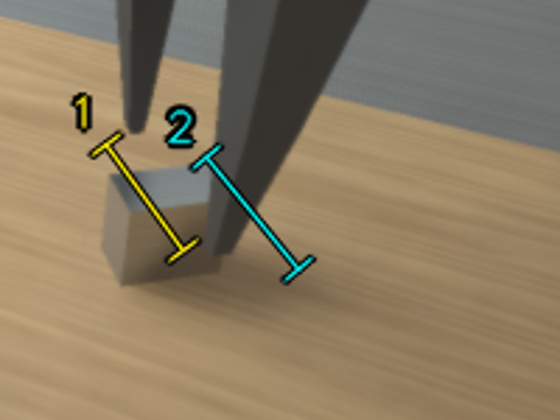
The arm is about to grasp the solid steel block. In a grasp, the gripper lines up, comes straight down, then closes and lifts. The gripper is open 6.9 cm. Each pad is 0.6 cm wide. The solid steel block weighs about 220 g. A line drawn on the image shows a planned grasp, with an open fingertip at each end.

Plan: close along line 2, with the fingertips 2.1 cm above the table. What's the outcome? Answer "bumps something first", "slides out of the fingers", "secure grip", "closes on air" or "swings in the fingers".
closes on air
